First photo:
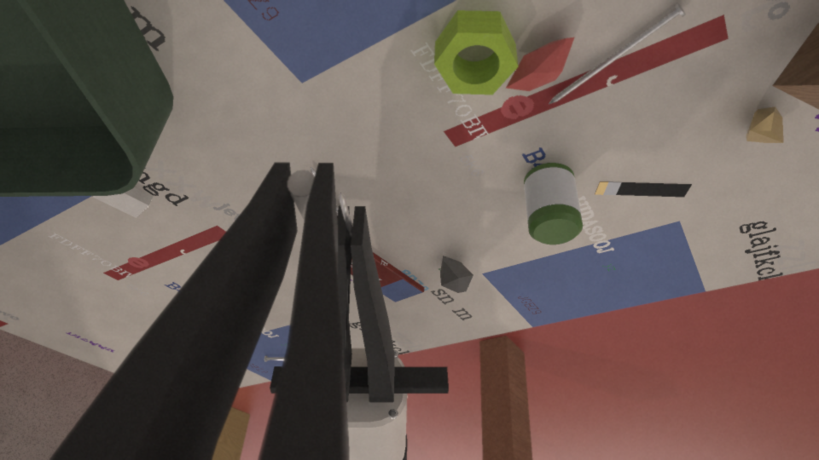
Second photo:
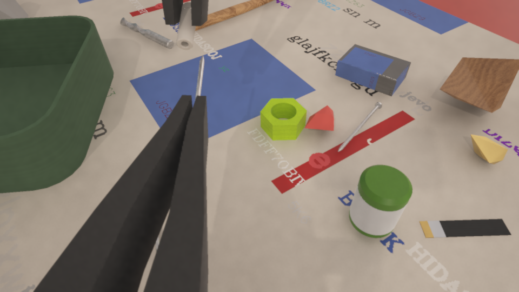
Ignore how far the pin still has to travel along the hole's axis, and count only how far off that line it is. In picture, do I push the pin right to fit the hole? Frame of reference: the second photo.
No
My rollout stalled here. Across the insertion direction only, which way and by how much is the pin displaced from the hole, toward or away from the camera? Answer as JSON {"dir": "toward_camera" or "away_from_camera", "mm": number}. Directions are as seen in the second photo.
{"dir": "away_from_camera", "mm": 5}
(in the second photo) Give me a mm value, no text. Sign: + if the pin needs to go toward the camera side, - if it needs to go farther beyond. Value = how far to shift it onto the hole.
5
